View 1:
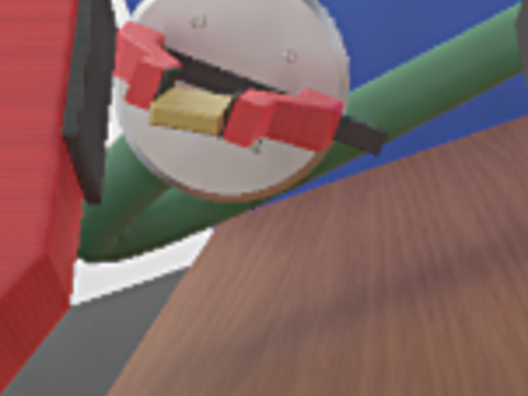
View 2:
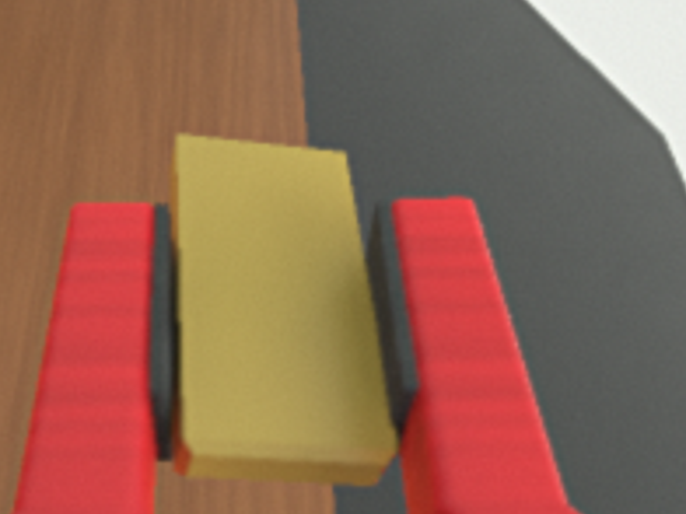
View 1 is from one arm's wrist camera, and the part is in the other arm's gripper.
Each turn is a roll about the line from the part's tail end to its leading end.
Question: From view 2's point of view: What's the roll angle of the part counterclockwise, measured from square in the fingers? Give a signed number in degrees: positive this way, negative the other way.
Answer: -11

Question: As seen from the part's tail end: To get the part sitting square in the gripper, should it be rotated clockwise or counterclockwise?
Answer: Counterclockwise

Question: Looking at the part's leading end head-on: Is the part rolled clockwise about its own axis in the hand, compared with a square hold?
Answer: No
